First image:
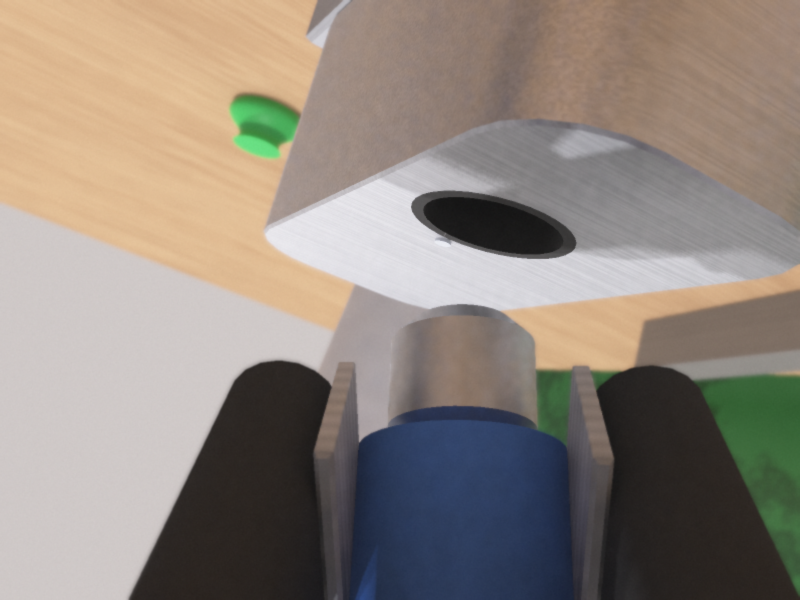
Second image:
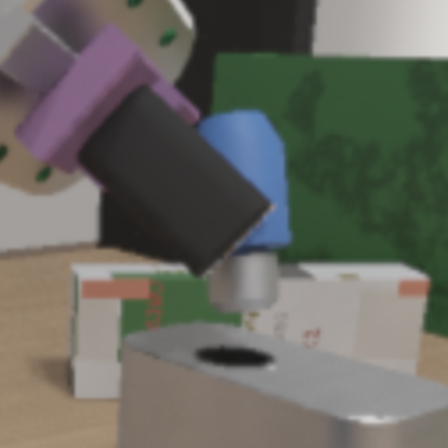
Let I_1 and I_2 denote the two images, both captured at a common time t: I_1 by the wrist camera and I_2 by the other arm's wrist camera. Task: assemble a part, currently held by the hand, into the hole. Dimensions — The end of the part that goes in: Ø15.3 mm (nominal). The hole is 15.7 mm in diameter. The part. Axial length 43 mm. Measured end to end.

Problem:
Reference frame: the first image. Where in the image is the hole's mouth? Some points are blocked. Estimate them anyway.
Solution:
(492, 227)

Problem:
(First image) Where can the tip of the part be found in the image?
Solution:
(463, 325)

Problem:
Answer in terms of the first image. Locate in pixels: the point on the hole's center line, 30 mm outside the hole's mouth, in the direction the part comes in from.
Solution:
(421, 498)

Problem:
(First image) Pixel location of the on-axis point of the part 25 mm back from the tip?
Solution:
(460, 563)

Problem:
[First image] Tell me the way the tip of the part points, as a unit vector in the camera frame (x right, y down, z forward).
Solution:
[0.04, -0.90, 0.43]

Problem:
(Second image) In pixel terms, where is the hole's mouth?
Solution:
(234, 356)

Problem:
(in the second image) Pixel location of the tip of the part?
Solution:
(245, 310)

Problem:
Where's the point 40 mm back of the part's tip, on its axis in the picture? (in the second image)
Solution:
(232, 132)

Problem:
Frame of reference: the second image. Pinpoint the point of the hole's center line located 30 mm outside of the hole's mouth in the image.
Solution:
(245, 225)

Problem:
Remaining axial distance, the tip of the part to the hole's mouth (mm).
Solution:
11.1 mm

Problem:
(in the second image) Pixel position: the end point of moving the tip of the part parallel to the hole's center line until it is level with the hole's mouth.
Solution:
(240, 358)

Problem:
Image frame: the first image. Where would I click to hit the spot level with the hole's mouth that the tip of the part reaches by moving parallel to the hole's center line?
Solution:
(487, 230)

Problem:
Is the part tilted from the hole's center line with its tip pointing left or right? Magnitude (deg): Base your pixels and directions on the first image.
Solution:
left, 13°

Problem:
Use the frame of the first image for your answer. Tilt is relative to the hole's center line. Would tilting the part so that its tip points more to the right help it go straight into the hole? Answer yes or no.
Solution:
yes

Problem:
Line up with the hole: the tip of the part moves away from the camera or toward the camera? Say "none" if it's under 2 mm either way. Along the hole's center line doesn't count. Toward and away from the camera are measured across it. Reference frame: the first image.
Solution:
none

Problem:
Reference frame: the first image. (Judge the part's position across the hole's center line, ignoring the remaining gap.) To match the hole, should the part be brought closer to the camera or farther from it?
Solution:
Closer

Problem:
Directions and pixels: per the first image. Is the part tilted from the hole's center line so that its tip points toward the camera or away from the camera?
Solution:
away

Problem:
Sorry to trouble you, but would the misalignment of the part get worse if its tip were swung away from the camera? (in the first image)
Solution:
Yes

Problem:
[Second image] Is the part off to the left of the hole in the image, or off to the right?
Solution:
It's off to the right.

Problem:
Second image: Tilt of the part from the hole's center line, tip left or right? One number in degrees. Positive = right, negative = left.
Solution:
9

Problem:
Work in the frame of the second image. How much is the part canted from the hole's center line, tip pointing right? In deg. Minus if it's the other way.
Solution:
9
